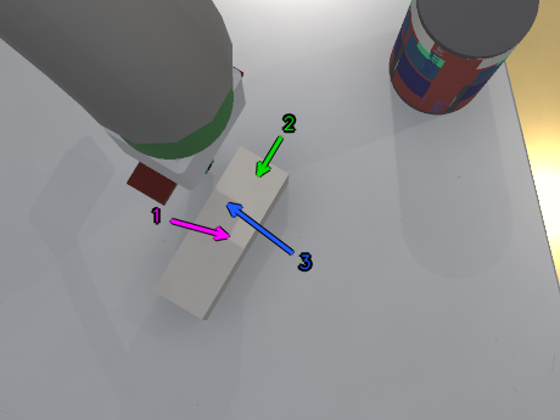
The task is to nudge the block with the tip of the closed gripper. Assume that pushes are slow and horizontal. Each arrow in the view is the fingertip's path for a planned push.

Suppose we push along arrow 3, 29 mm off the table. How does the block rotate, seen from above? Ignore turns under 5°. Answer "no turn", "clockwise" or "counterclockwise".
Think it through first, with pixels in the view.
The push goes from [291, 252] to [229, 205].
In the view, it goes mostly left.
The center of mass is at [223, 234].
The push's line passes above the center of mass.
Pushing left, above the center of mass, turns it counterclockwise.
Answer: counterclockwise
